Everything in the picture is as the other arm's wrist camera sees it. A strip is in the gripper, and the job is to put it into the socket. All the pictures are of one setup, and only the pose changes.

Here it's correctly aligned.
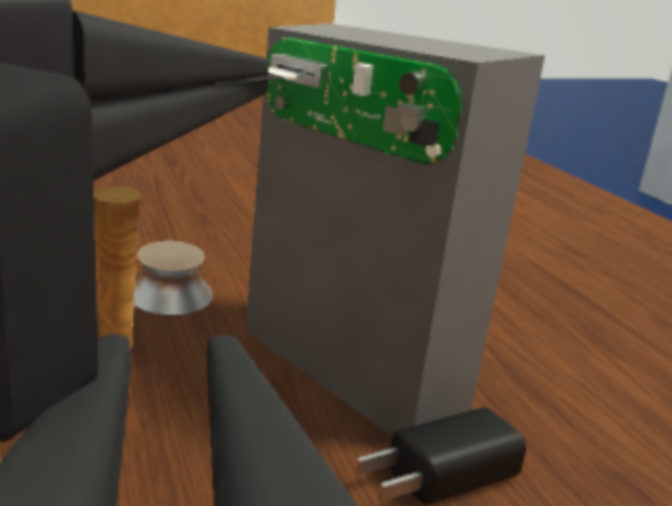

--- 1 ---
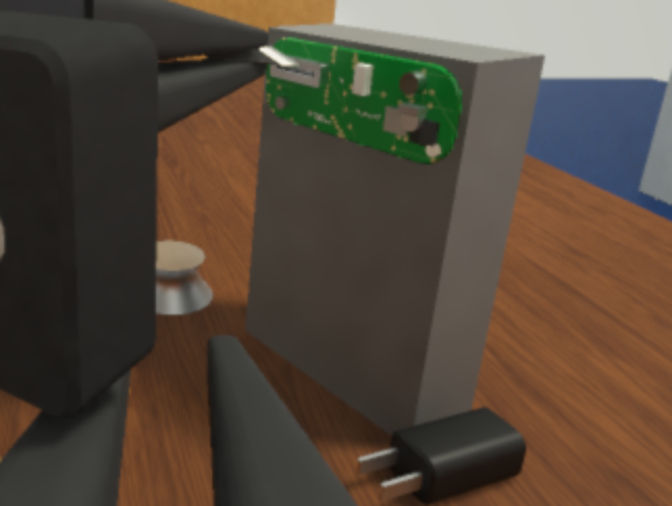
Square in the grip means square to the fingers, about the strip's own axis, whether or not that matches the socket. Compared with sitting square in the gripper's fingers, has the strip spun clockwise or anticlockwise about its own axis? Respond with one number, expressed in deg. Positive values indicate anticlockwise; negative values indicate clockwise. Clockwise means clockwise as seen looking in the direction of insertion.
-13
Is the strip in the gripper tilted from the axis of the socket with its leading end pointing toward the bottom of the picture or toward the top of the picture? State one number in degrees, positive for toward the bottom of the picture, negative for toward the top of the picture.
8
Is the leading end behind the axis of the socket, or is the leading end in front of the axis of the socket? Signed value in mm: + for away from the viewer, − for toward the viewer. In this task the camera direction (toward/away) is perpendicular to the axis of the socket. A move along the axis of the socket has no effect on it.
-1.7

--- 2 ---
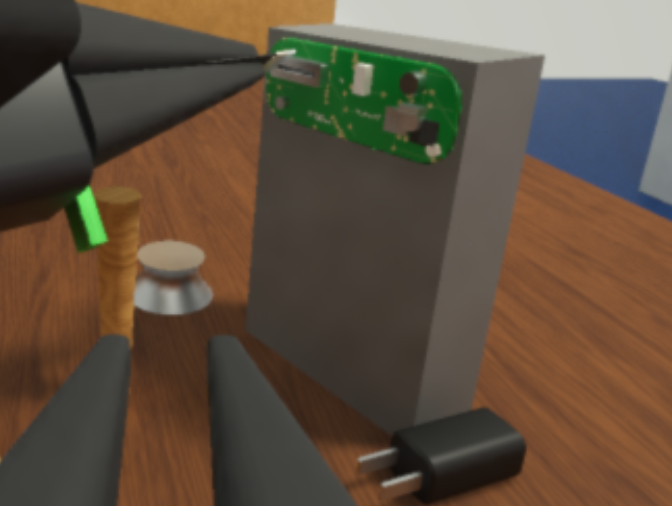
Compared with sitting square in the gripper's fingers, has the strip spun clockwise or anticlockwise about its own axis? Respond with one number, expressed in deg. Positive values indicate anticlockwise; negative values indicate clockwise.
0
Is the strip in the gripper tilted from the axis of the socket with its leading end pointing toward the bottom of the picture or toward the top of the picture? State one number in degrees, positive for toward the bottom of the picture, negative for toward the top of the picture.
-2
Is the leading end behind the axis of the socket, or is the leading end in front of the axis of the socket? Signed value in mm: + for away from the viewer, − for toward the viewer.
4.0
